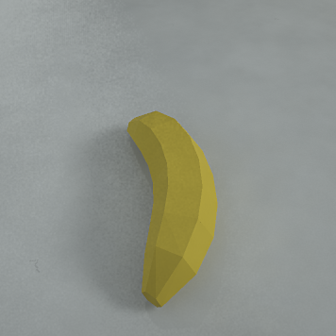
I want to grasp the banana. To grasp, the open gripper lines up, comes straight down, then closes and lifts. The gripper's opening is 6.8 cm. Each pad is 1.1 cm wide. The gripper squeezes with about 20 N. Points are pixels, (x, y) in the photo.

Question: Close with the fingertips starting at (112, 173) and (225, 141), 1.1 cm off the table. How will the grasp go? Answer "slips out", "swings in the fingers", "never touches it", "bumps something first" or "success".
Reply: success
